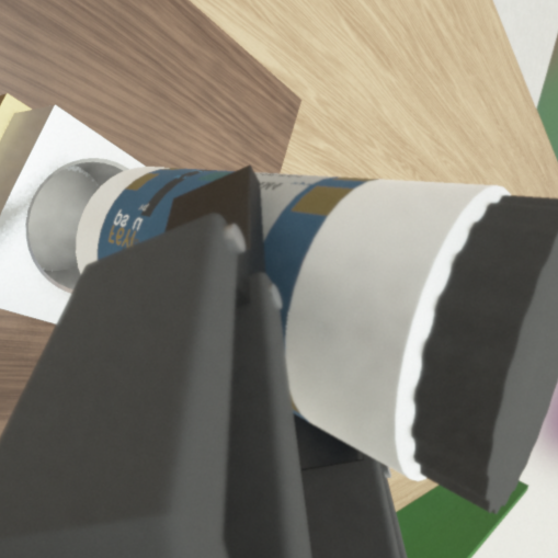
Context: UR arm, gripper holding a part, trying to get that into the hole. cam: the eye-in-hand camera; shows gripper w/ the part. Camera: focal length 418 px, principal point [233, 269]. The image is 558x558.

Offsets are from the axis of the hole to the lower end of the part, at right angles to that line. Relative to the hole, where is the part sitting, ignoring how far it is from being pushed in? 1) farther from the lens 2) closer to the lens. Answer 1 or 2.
1
